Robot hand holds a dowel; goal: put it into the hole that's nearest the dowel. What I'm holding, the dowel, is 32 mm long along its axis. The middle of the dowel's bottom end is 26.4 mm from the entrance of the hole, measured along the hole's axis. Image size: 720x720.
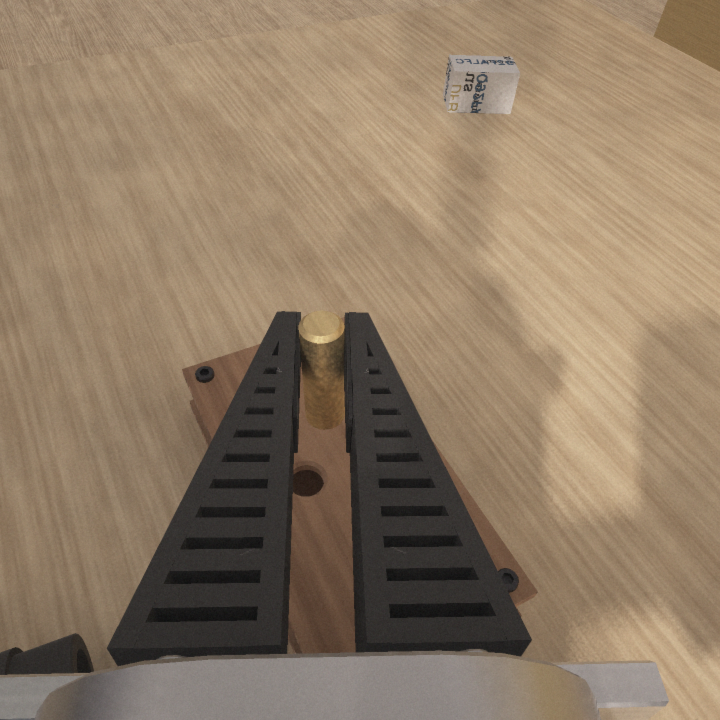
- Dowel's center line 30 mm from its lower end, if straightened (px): (327,328)
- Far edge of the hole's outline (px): (306,463)
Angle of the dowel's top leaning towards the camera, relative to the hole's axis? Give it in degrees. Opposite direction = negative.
0
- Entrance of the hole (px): (306,478)
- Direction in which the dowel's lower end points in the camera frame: [-0.01, 0.67, 0.74]
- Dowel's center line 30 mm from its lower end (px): (321,328)
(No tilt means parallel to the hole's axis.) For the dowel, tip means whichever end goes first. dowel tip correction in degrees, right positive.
-2
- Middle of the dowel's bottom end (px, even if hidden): (325,416)
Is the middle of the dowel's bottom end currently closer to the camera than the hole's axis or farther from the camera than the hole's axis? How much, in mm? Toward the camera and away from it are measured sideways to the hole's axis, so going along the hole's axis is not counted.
Farther, 1.3 mm
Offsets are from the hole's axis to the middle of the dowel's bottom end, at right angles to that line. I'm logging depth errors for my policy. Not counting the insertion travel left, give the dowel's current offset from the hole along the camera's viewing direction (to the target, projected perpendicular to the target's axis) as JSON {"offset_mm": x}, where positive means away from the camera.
{"offset_mm": 1.3}
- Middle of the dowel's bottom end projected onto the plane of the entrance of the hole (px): (323,474)
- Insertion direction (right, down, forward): [-0.05, 0.67, 0.74]
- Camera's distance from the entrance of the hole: 17.5 cm
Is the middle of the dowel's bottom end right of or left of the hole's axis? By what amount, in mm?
Right, 4.8 mm
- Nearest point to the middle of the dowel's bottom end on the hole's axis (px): (305,420)
